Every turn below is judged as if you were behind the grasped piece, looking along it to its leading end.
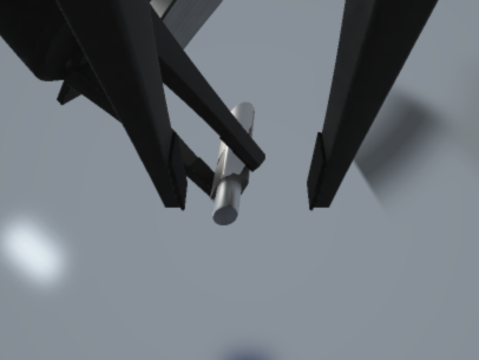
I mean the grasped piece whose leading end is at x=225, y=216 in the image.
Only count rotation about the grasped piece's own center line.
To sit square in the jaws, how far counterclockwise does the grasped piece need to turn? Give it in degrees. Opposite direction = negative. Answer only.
17.5
